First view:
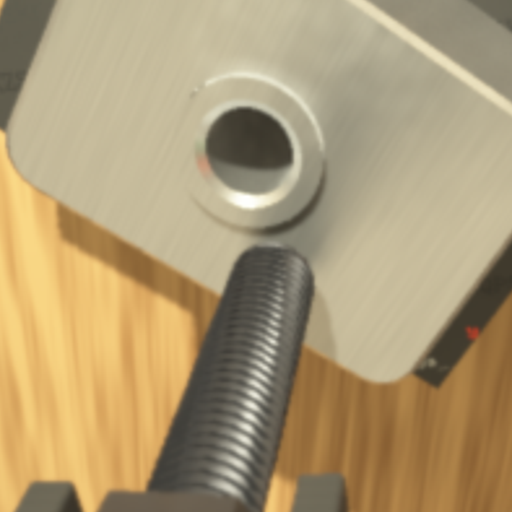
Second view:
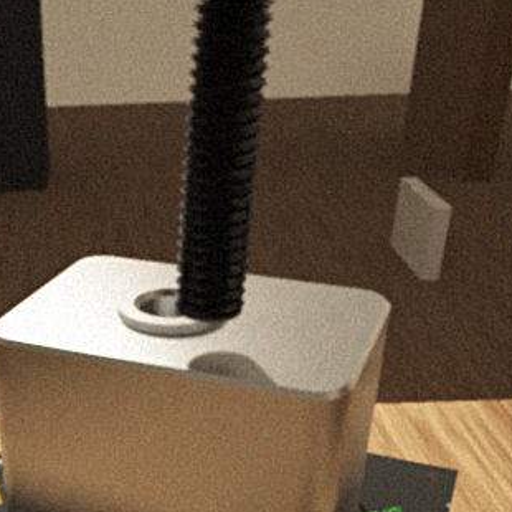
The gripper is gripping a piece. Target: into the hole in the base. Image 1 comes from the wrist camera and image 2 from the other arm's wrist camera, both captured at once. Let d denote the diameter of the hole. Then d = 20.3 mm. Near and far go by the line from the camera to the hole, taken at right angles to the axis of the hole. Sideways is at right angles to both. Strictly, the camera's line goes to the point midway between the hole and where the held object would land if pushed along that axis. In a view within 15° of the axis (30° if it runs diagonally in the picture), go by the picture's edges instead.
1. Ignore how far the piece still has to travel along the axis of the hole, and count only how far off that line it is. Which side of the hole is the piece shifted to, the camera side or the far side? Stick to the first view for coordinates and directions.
The far side, 21 mm.
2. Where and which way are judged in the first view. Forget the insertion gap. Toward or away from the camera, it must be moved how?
Toward the camera
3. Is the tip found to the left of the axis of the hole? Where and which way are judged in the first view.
No
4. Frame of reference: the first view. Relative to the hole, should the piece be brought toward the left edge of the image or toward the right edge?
It should be brought toward the left edge.
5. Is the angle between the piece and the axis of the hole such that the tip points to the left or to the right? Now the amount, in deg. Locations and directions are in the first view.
Left, 2°
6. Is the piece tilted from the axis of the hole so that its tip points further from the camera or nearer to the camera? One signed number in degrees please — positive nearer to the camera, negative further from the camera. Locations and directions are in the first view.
-1
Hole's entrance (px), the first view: (247, 155)
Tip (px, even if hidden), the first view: (273, 279)
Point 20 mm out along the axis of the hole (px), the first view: (230, 184)
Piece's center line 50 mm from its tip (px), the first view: (241, 384)
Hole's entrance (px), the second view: (171, 302)
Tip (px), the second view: (208, 310)
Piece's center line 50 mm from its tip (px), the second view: (223, 126)
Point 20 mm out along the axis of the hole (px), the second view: (172, 240)
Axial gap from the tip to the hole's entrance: 8 mm
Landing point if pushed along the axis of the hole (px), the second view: (207, 335)
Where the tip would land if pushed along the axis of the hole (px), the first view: (279, 265)
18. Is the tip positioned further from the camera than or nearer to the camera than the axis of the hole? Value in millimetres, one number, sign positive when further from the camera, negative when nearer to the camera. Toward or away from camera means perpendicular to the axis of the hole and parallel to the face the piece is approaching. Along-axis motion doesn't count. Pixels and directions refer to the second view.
-25
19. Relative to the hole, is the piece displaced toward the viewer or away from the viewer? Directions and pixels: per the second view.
Toward the viewer
